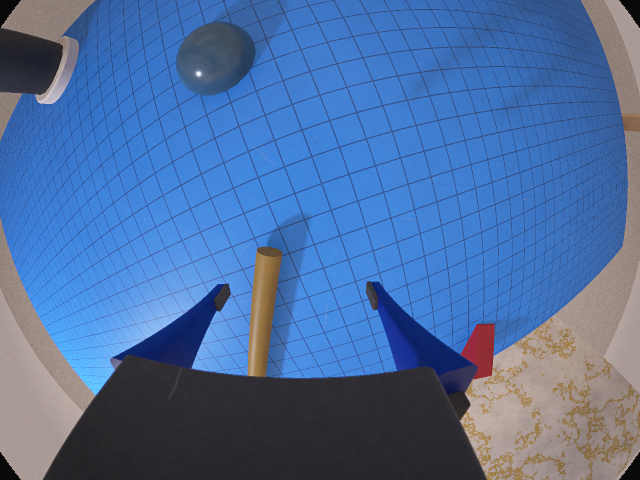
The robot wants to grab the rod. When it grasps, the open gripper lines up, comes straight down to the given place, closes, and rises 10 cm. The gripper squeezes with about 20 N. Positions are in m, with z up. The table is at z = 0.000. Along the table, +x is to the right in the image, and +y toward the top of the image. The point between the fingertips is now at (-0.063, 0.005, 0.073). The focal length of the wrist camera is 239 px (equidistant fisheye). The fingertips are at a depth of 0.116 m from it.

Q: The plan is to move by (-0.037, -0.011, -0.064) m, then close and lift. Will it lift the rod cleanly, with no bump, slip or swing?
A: Yes

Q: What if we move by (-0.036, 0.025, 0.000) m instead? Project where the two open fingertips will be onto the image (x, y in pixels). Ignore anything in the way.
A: (163, 243) and (290, 240)

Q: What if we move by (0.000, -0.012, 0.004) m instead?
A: (231, 313) and (365, 311)
